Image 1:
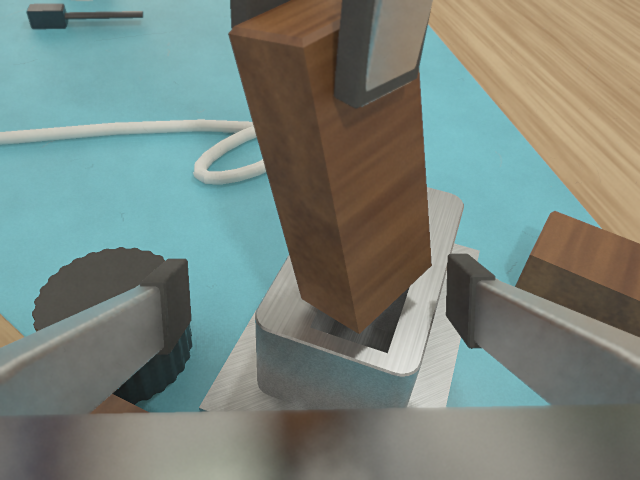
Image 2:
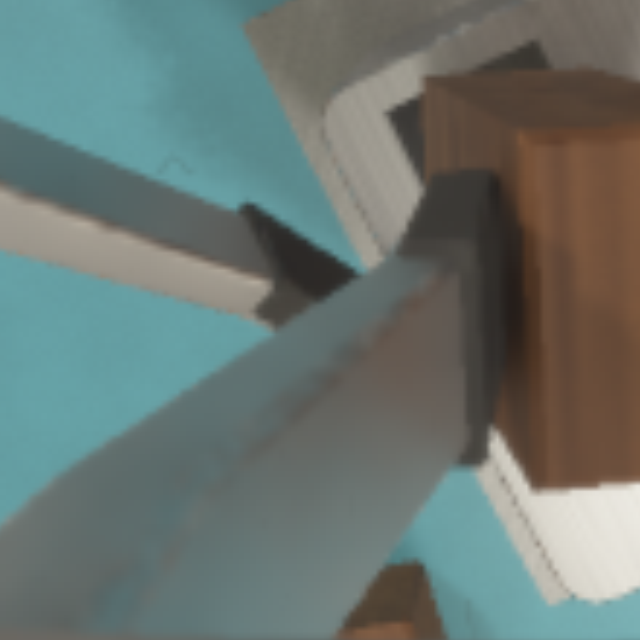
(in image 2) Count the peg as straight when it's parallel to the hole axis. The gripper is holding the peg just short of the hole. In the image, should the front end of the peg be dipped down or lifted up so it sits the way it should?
up
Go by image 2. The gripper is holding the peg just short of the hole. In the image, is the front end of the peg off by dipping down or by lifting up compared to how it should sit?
down
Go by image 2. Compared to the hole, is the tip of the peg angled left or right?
Left.
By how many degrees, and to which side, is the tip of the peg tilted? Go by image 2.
13.0° to the left
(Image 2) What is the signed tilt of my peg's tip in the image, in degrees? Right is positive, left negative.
-13.0°
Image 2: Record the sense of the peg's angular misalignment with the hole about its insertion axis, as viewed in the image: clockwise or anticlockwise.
clockwise
